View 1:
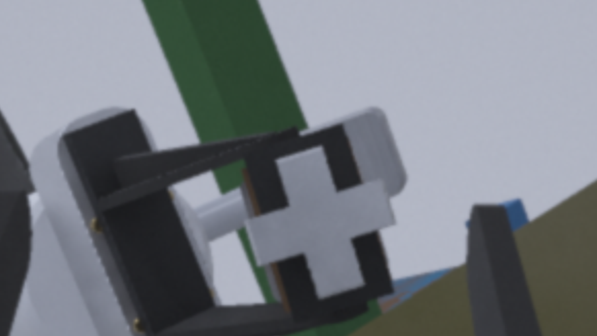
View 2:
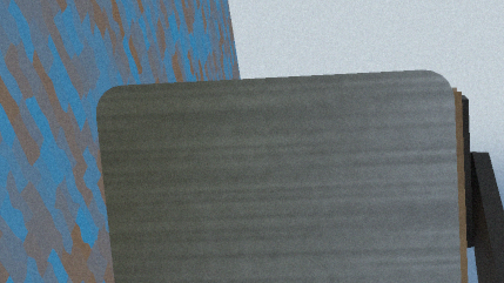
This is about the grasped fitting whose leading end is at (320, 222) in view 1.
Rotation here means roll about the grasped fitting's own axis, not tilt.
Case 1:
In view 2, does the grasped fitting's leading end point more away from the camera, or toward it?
away
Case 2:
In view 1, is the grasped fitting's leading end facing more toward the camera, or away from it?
toward
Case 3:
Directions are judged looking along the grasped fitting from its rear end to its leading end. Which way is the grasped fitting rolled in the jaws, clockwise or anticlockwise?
anticlockwise
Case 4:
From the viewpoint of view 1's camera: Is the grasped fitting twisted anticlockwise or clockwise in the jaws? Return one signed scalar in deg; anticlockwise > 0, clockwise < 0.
-4.7
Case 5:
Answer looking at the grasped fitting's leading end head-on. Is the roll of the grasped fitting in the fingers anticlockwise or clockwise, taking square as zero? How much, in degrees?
clockwise, 4.7°
